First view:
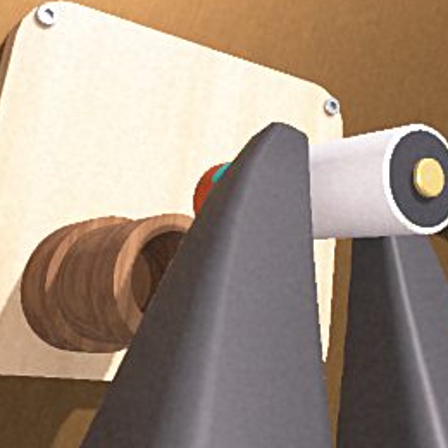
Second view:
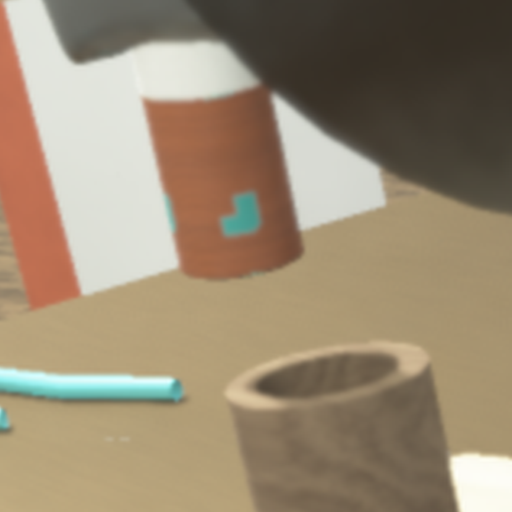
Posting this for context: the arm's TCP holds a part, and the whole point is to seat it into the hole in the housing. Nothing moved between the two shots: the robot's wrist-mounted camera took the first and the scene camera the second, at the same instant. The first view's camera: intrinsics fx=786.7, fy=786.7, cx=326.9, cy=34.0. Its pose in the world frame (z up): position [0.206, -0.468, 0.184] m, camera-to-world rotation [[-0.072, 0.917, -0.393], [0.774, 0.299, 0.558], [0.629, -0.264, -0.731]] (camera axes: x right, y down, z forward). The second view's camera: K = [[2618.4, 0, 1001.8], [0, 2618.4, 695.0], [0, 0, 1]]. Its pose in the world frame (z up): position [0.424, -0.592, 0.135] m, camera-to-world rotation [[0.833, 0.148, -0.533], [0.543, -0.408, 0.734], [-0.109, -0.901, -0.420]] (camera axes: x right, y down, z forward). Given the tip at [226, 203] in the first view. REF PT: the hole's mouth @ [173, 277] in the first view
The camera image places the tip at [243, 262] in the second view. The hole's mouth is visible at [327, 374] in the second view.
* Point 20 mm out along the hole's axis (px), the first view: [232, 273]
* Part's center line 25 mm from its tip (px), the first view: [310, 192]
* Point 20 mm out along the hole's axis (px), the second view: [289, 204]
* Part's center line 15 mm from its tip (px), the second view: [215, 135]
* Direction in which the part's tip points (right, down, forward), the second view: [0.08, 0.89, 0.45]
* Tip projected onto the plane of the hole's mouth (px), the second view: [266, 359]
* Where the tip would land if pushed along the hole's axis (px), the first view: [193, 209]

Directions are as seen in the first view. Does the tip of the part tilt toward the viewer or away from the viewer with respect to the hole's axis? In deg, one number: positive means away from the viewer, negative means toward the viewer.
1

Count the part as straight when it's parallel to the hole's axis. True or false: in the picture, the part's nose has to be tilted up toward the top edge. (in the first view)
False

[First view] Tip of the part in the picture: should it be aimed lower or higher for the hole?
lower

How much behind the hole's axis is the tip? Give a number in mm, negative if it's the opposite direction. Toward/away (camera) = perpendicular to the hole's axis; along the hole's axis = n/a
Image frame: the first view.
5.4

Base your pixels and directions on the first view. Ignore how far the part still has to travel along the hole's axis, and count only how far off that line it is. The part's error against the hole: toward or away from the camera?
Away

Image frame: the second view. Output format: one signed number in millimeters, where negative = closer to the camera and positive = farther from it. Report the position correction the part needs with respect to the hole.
-11.2

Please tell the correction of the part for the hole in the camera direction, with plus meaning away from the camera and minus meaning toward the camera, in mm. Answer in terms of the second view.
-11.2 mm
